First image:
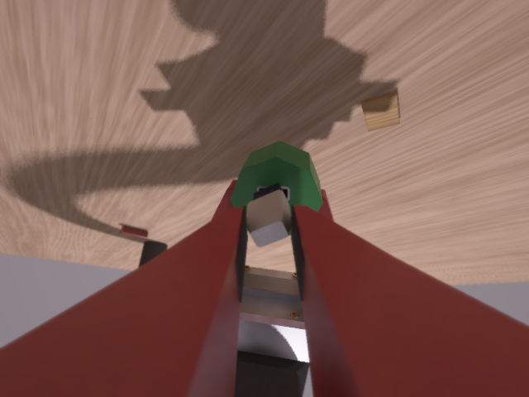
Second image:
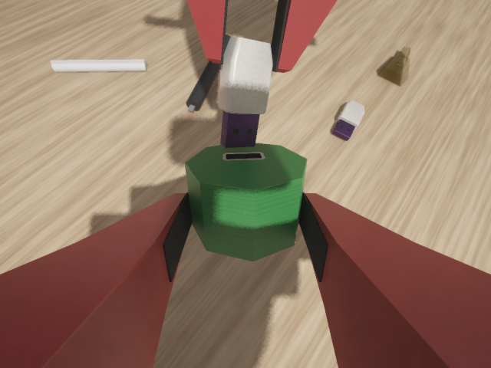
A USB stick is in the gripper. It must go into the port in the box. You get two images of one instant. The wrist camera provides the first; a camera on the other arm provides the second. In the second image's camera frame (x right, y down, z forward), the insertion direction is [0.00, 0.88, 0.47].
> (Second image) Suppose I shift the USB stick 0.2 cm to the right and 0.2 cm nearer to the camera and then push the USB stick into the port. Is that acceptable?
No. Tilt the USB stick's rear end 7 degrees to the left, pivoting on its leading end. Roll it 23 degrees clockwise, as seen from its rear end. Then make that move, and guide it straight in.

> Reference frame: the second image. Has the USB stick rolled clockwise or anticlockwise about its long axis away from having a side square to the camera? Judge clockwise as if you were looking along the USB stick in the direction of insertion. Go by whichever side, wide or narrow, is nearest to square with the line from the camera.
anticlockwise

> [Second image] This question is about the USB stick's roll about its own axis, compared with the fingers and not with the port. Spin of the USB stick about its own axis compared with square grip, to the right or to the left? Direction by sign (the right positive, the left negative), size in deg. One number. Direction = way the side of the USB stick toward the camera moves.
23

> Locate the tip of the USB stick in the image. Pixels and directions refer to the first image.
(268, 191)

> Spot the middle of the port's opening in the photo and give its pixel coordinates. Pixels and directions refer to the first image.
(273, 193)

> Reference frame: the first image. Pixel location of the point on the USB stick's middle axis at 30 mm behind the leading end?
(269, 230)

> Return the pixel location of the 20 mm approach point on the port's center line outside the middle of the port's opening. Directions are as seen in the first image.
(268, 216)

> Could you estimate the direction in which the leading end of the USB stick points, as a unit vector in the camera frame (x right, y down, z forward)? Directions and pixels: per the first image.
[0.00, -0.44, 0.90]

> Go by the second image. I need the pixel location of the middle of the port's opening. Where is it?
(243, 156)

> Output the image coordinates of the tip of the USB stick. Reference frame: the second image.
(237, 145)

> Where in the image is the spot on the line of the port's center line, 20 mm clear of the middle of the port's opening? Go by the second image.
(243, 97)

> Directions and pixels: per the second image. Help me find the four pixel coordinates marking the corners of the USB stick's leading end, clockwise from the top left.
(219, 143), (249, 142), (255, 146), (225, 148)

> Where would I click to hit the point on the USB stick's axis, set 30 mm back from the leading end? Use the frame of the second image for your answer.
(249, 50)

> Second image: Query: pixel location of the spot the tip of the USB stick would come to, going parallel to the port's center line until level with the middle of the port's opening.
(237, 154)

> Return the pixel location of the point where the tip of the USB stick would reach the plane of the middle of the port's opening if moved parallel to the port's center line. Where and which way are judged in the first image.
(269, 188)
